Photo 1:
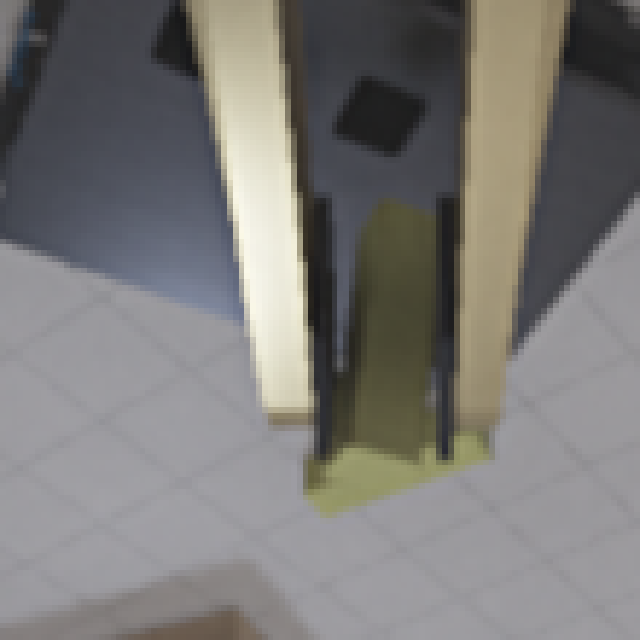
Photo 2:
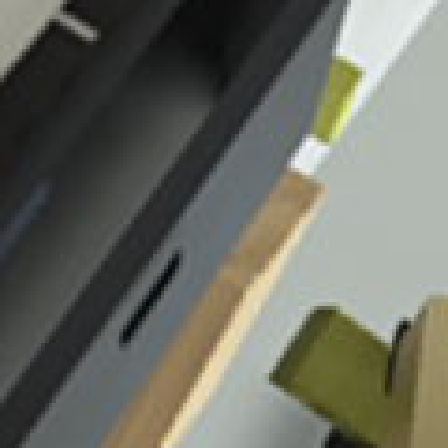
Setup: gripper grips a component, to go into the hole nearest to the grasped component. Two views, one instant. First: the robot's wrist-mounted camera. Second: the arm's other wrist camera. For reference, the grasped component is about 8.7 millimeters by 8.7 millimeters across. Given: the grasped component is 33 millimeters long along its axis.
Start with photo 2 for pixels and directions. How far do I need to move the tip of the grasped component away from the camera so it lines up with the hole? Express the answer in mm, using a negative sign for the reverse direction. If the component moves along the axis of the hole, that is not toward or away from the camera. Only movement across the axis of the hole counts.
-4
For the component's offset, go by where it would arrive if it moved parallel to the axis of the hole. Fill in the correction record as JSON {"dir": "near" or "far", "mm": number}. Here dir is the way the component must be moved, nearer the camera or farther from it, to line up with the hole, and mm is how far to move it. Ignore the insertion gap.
{"dir": "near", "mm": 4}
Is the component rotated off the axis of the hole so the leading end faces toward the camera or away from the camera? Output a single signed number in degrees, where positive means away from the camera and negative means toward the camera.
-15
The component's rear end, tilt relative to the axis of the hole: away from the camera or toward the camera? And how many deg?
15 deg away
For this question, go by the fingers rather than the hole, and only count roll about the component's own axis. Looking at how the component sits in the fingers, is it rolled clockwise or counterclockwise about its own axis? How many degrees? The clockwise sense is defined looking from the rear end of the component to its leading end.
23 deg clockwise
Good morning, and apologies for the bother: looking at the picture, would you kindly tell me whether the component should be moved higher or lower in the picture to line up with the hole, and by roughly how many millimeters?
Lower, by 4 mm
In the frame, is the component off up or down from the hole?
up
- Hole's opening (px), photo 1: (379, 118)
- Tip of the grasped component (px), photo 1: (402, 227)
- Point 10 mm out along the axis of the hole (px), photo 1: (381, 169)
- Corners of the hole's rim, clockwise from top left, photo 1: (361, 72), (432, 102), (397, 161), (327, 133)
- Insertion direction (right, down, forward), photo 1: [-0.03, -0.78, 0.63]
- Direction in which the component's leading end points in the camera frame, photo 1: [0.10, -0.90, 0.42]
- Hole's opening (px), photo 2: (151, 299)
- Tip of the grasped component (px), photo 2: (301, 344)
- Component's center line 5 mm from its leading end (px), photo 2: (341, 372)
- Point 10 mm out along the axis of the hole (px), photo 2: (241, 355)
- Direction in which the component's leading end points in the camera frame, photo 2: [-0.77, -0.62, -0.18]
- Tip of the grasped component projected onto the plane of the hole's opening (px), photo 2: (178, 267)
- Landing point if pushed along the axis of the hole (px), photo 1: (399, 154)
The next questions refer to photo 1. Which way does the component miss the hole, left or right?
right
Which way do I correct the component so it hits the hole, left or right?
left
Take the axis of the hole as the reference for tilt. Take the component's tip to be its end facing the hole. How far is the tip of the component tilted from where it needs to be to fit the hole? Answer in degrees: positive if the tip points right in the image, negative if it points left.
+8°
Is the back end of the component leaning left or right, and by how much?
Left, 8°
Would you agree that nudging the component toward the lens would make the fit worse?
No
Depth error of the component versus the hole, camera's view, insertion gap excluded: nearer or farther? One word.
farther
